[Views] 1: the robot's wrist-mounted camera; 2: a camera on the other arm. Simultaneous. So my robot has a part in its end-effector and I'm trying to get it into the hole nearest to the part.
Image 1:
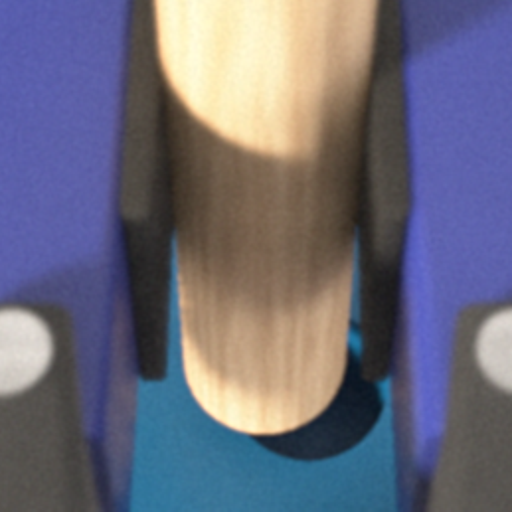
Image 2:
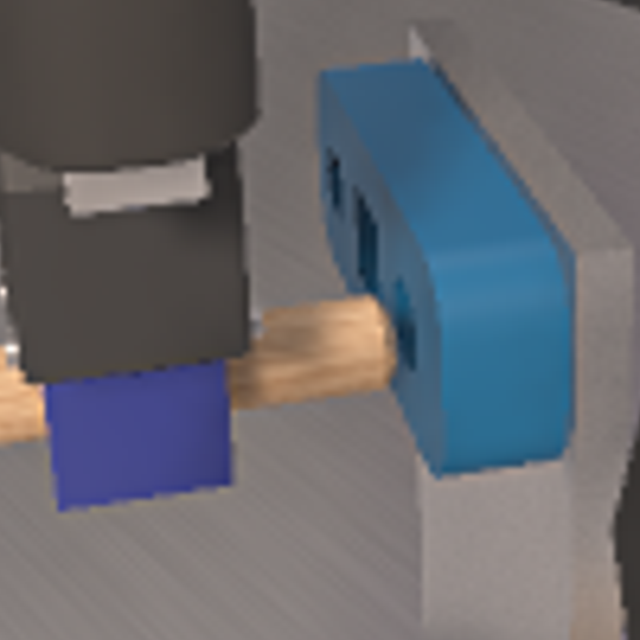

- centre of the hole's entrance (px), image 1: (308, 381)
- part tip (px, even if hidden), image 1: (264, 361)
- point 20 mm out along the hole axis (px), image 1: (313, 272)
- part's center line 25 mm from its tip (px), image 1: (265, 216)
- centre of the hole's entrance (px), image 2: (404, 324)
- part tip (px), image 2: (387, 341)
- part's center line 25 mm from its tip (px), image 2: (213, 365)
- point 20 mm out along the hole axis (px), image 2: (269, 343)
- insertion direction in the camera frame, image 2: [0.98, -0.12, 0.16]
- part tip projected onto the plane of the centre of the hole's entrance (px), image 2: (411, 338)
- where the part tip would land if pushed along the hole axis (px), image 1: (264, 379)
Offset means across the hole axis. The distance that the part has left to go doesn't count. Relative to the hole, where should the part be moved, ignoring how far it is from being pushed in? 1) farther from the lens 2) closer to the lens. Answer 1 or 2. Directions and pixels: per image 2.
1
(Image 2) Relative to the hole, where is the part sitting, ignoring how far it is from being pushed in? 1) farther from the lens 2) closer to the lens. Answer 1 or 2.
2
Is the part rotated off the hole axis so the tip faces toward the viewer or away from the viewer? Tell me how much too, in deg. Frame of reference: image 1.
0°
